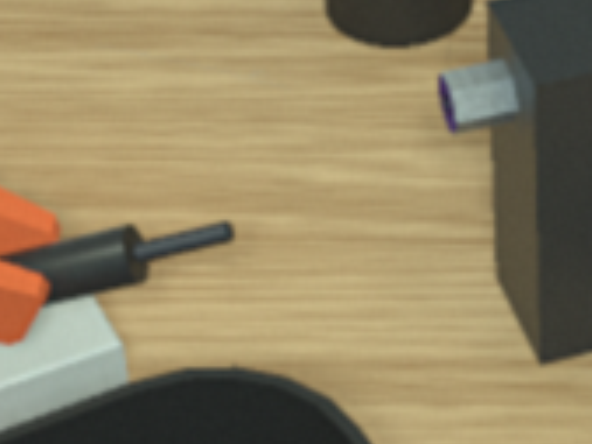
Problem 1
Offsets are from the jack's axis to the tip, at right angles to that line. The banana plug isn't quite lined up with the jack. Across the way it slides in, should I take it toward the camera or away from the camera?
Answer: toward
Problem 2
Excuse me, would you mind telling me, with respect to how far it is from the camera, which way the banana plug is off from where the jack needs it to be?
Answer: Too far from the camera
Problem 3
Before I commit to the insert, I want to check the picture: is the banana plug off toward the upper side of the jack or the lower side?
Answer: It's off toward the lower side in the picture.
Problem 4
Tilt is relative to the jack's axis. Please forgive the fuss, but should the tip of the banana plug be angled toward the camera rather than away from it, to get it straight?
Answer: No
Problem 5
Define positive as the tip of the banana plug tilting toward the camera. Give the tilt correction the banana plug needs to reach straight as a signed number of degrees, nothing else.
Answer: -27
